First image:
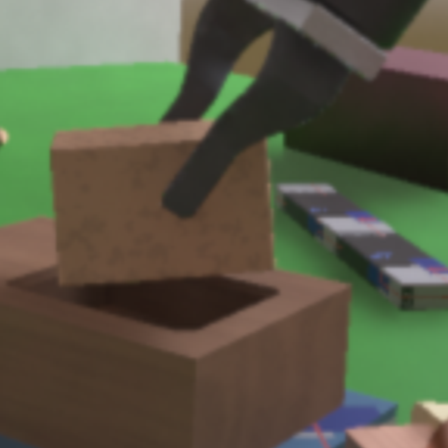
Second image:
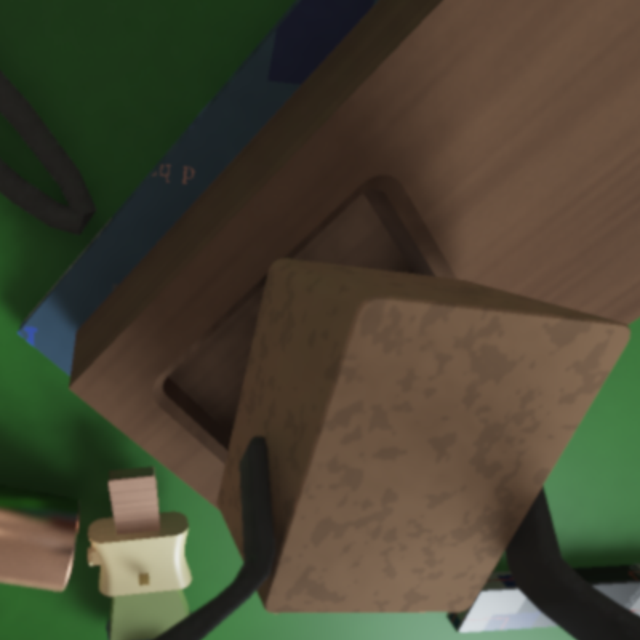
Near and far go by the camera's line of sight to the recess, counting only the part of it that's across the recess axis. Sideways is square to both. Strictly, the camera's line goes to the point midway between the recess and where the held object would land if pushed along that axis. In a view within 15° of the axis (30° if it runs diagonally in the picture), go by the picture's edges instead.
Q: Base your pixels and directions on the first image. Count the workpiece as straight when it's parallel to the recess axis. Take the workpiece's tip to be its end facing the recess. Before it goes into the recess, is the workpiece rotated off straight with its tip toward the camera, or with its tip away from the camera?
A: It's rotated with its tip toward the camera.
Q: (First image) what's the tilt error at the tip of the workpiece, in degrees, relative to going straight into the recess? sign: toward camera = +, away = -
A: +3°
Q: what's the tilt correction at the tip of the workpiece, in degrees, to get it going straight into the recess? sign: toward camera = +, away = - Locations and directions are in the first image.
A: -3°
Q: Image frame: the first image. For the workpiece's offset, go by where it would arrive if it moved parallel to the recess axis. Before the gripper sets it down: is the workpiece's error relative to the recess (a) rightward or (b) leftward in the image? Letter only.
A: a
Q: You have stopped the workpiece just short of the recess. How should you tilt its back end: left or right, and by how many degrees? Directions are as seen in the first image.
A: Right, 6°
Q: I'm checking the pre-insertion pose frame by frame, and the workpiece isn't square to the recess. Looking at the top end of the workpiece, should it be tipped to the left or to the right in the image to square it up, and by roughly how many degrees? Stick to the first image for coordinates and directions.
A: To the right, about 6°
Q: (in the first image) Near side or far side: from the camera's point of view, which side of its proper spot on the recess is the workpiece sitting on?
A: Far side
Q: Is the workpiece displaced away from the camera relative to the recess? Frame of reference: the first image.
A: Yes
